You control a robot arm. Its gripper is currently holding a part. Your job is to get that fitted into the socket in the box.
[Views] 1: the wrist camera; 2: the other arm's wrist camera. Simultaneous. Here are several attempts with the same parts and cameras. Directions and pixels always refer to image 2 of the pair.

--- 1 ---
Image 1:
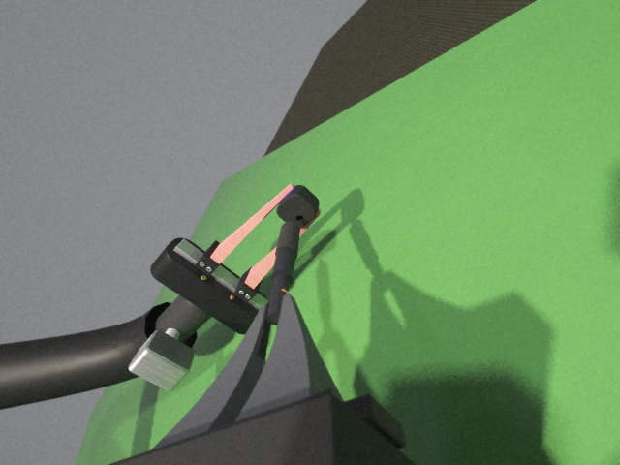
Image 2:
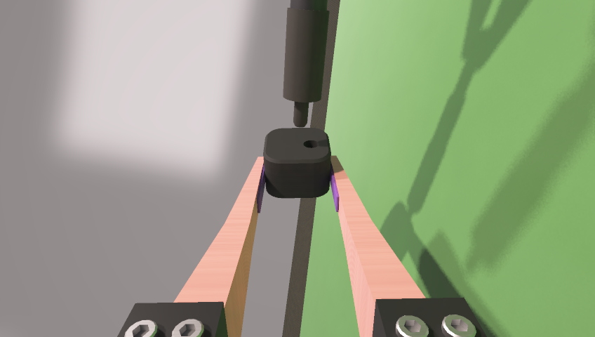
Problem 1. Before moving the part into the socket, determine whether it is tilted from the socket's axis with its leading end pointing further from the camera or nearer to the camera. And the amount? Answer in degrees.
Nearer, 8°

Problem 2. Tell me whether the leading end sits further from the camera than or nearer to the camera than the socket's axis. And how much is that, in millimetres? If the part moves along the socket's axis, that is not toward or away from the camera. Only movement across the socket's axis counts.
Nearer, 1.9 mm

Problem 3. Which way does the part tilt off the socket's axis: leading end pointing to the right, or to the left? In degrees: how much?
Left, 4°

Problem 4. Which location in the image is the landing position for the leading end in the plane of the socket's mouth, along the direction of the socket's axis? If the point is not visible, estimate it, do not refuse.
(300, 146)

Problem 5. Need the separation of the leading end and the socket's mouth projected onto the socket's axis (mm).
9.7 mm

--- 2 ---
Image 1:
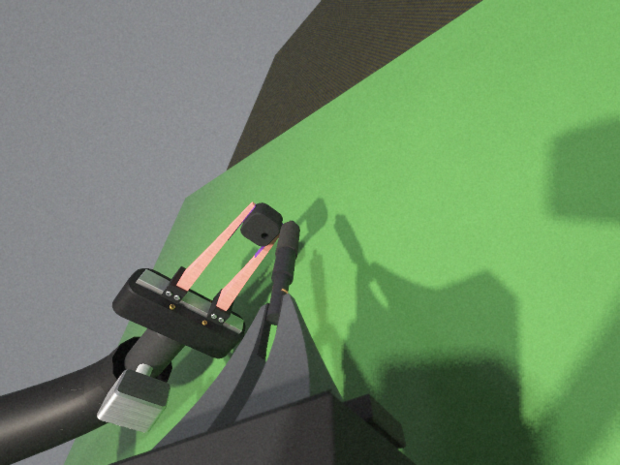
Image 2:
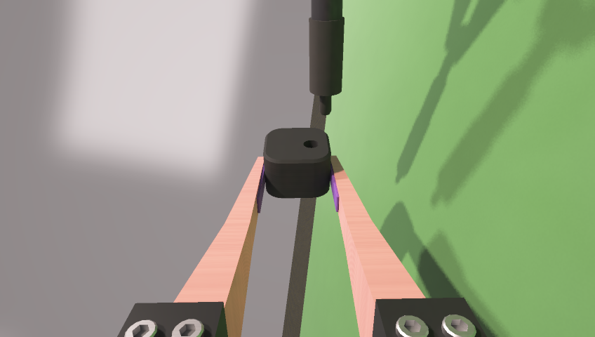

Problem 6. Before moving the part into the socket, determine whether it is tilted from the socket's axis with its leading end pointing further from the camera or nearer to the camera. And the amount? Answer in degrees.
Nearer, 2°

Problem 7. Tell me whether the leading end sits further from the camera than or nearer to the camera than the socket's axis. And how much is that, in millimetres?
Further, 27.4 mm

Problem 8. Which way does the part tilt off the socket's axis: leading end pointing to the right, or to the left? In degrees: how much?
Right, 1°

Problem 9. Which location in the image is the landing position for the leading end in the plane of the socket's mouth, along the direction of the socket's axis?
(325, 116)

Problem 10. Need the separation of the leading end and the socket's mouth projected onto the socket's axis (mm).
1.4 mm

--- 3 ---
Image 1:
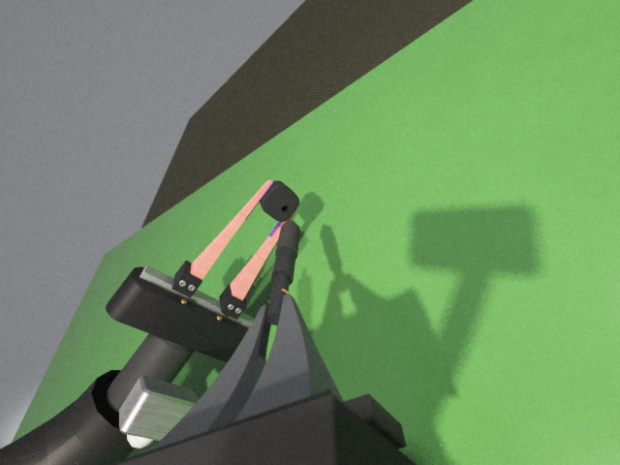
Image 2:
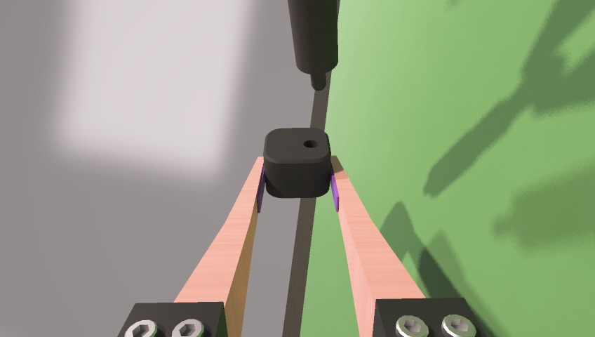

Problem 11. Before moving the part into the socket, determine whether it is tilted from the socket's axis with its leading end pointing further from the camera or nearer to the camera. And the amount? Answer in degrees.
Further, 19°

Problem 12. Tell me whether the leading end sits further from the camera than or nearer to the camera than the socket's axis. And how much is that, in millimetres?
Nearer, 2.0 mm

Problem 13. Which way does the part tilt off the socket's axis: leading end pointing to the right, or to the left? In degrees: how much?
Right, 5°

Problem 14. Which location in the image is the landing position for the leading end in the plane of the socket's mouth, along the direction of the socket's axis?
(317, 146)

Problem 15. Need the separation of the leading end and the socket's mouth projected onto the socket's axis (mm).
26.1 mm

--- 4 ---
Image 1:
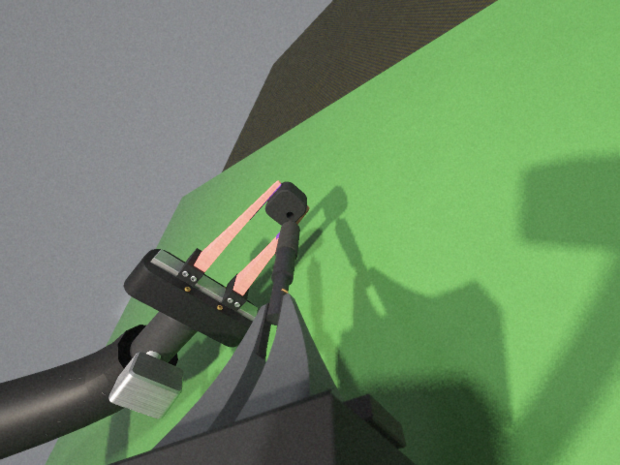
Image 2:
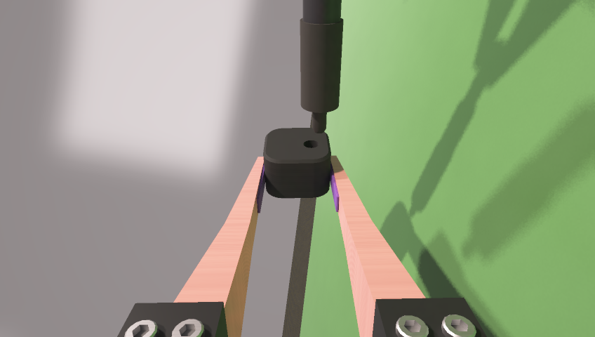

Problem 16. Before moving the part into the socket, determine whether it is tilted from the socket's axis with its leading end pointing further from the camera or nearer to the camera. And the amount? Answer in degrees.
0°

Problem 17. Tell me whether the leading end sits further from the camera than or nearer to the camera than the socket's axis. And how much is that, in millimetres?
Nearer, 0.7 mm

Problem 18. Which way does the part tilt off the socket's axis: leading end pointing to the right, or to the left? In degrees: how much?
0°

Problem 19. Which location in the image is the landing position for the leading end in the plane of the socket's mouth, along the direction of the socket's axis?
(318, 144)

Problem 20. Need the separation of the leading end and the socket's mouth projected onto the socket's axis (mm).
6.6 mm
